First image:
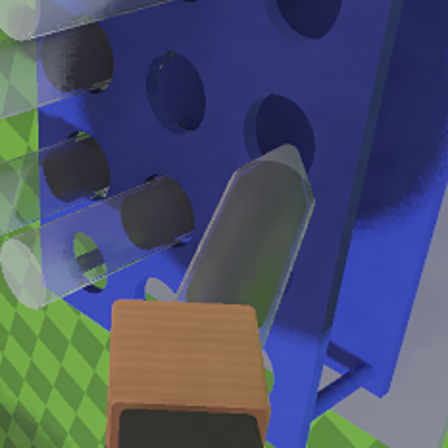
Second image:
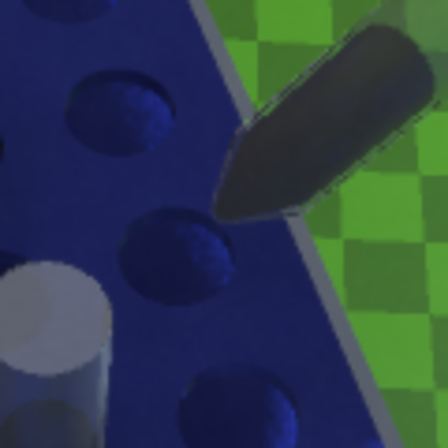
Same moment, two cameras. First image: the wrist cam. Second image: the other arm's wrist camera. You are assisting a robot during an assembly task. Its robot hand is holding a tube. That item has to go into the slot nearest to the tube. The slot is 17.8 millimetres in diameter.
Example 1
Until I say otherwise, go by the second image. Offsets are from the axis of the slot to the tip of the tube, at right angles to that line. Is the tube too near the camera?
No

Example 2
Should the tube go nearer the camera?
Yes

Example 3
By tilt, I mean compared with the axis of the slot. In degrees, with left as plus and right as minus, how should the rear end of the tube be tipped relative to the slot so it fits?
+29°

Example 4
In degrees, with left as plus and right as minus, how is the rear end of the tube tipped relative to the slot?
-29°

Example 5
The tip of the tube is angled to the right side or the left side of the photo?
It is angled to the left side.

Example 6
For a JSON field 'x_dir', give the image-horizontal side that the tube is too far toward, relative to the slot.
right
